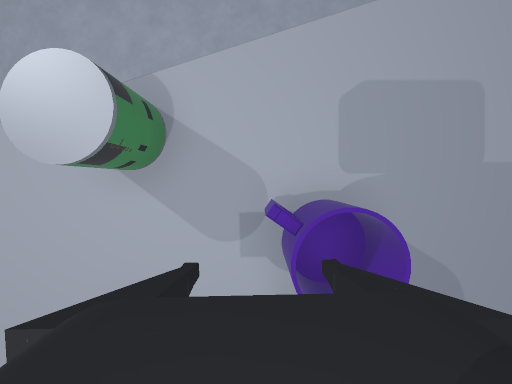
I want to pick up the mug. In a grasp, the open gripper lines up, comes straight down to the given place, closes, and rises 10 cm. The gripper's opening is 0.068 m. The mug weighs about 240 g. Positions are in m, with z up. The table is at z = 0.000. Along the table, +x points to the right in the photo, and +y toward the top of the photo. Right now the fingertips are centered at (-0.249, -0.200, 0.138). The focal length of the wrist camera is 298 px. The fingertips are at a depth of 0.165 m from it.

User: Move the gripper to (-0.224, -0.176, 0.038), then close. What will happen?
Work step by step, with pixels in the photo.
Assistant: Open fingertips: (248, 208) and (325, 207)
Their height above the table: 0.038 m
Way in: a finger hits the mug at (341, 213).
Answer: A finger hits the mug on the way in.
